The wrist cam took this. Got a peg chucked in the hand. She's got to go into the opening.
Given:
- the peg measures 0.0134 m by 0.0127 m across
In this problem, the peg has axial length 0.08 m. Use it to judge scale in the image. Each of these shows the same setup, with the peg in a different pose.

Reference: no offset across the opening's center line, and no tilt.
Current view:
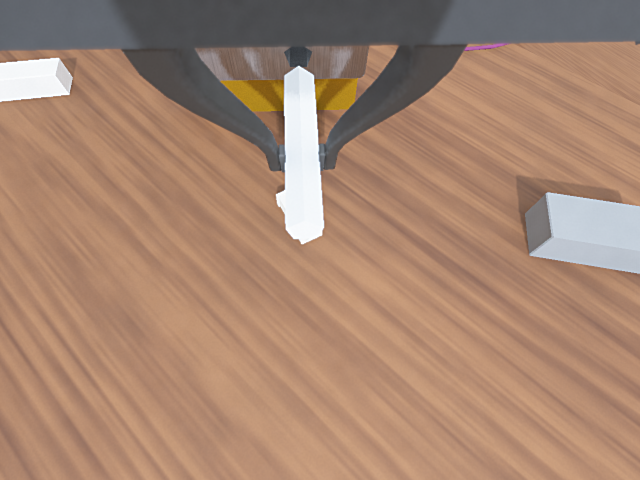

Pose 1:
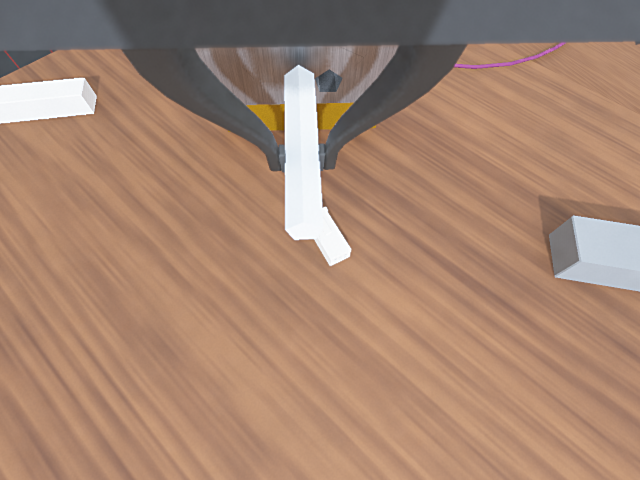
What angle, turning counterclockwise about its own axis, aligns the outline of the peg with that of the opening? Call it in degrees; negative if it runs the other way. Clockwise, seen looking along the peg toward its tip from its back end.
-2.5
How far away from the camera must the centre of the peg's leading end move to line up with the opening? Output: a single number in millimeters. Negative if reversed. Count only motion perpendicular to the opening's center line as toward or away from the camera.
8.5
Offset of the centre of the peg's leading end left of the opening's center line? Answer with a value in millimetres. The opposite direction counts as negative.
13.6
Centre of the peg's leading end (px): (299, 78)
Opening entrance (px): (328, 82)
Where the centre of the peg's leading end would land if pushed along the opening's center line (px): (299, 68)
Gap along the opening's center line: 6.8 mm

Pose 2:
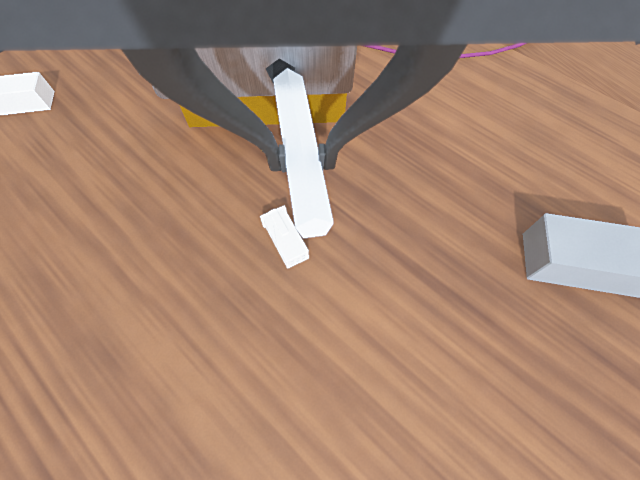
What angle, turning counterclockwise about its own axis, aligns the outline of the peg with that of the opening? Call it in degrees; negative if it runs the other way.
0.7
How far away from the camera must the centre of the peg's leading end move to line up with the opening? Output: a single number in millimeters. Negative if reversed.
-3.0
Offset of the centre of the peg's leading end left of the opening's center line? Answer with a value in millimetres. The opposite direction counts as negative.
-3.3
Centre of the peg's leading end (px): (288, 81)
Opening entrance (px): (280, 72)
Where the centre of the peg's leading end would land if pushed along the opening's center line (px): (288, 78)
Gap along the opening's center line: 2.4 mm

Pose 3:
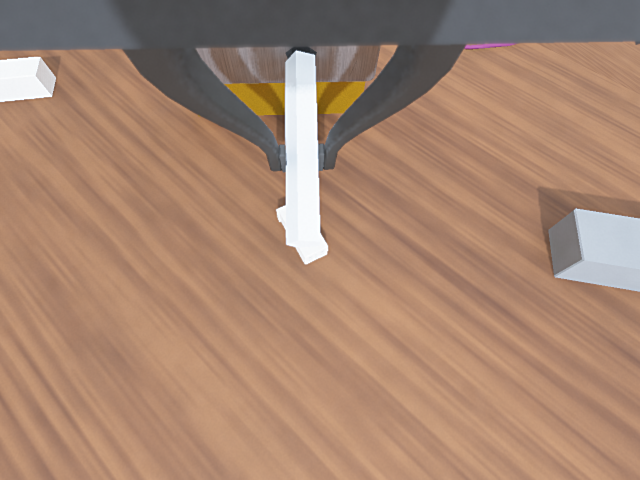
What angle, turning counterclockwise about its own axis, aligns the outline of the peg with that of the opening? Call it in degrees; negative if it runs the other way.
-18.6
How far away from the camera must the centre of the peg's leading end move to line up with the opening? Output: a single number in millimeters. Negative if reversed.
0.0
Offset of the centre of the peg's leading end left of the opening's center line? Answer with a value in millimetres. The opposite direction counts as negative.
-0.1
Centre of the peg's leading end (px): (301, 62)
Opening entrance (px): (301, 57)
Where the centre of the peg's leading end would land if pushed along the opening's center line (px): (301, 57)
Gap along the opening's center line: 3.1 mm

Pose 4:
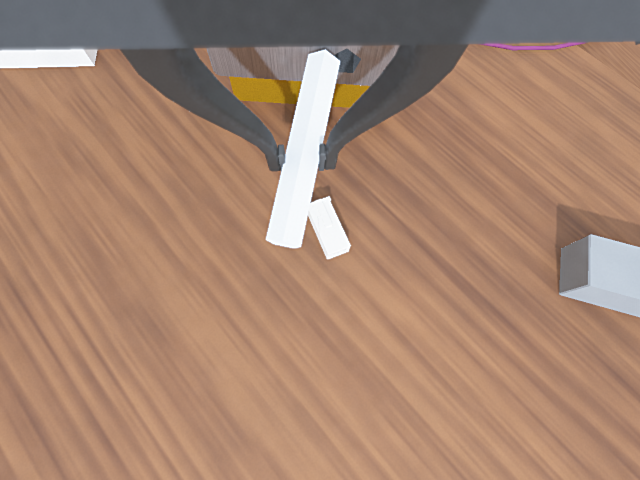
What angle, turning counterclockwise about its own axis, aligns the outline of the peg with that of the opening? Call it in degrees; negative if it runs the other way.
2.5
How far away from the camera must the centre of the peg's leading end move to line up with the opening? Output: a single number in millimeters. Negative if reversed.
5.2
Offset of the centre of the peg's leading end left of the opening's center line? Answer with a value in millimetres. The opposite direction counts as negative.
9.2
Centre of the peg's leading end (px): (324, 61)
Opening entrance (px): (345, 62)
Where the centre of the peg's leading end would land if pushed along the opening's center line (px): (324, 51)
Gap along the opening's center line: 5.5 mm

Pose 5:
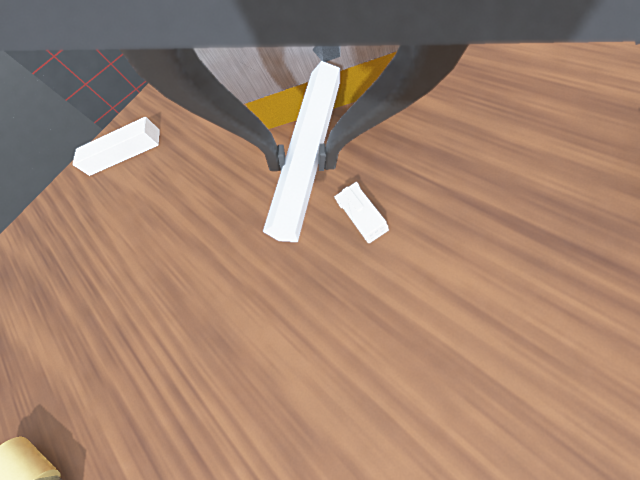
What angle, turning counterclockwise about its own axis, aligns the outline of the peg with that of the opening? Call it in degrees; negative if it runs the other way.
-1.6
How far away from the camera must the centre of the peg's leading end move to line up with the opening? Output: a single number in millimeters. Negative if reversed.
-3.2
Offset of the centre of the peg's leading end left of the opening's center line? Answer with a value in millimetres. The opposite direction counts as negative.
1.5
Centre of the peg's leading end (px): (326, 74)
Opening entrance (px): (327, 49)
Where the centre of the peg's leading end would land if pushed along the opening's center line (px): (325, 55)
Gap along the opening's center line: 12.9 mm

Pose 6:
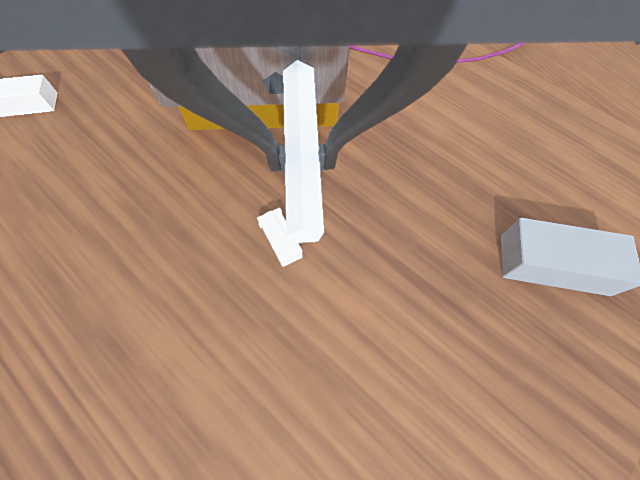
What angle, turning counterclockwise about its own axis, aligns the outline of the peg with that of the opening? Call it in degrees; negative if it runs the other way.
-4.9
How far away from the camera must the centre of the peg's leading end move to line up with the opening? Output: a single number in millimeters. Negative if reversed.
12.3
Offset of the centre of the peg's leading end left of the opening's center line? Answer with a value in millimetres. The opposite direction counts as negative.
-10.5
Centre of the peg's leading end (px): (298, 73)
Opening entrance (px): (276, 84)
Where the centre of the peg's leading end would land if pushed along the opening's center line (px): (298, 62)
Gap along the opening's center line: 7.0 mm

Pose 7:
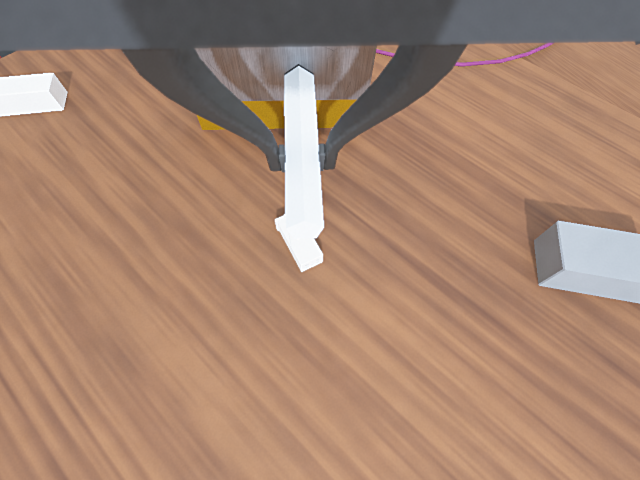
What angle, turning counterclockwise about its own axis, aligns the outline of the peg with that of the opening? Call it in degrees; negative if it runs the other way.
0.0
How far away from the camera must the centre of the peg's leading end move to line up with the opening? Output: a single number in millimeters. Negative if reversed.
0.0
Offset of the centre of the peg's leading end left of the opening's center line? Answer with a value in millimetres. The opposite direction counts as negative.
-0.1
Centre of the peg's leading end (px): (299, 79)
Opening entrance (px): (298, 77)
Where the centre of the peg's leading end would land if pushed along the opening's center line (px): (299, 77)
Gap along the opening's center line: 1.1 mm
